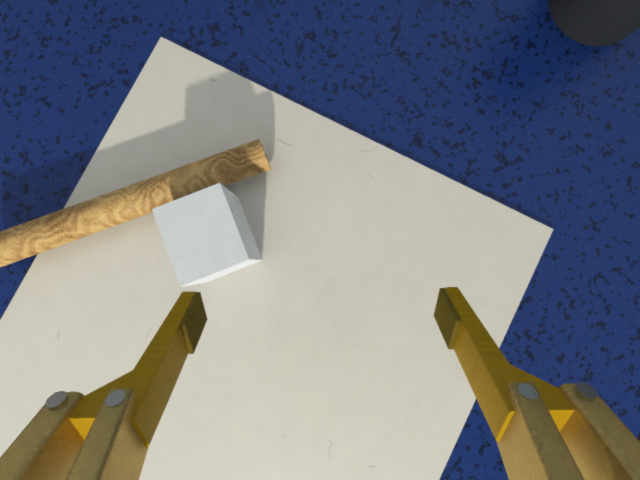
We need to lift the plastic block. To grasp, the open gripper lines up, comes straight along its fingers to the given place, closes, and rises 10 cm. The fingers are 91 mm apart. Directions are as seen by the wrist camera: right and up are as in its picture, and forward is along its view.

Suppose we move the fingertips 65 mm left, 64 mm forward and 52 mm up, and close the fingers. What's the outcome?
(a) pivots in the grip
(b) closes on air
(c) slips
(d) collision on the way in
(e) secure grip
e

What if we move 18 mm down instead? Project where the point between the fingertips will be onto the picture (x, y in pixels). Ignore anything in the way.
(320, 350)

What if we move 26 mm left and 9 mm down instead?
(254, 325)
